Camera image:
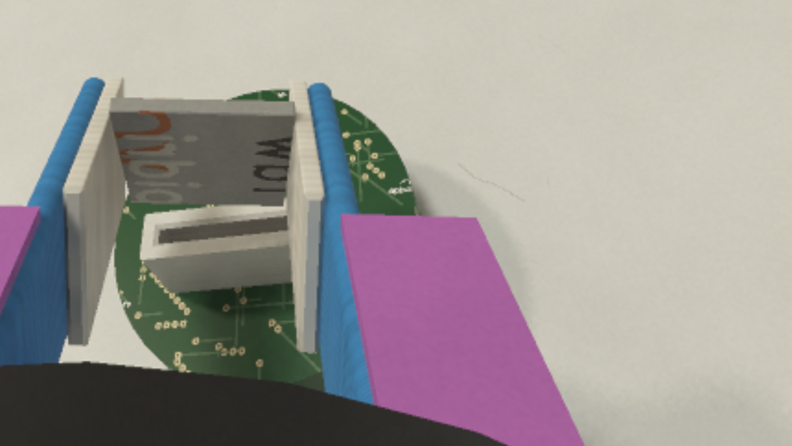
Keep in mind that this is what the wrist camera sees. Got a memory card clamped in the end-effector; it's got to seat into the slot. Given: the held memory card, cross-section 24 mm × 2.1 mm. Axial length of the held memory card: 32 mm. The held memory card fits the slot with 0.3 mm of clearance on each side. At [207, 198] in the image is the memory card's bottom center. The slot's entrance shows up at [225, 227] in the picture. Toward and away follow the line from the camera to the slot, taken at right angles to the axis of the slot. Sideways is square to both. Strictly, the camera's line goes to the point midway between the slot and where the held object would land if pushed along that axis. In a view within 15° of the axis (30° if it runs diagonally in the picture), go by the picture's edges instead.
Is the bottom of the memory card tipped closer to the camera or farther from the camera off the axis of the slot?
farther

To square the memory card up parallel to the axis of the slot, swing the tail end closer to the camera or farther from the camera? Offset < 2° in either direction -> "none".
farther

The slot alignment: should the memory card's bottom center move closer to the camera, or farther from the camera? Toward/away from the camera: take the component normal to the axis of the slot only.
farther

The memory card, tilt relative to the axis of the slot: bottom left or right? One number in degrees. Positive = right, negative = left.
-11

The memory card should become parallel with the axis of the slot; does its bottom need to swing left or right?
right
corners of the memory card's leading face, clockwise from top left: [132, 190], [283, 193], [283, 206], [131, 203]
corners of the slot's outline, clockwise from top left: [158, 227], [296, 212], [296, 227], [156, 242]
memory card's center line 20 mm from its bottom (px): [204, 145]
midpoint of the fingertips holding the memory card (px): [206, 141]
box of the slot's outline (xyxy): [156, 212, 296, 242]
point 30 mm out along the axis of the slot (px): [161, 132]
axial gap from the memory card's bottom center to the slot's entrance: 11 mm
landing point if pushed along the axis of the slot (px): [229, 230]
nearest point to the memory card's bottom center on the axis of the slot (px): [203, 195]
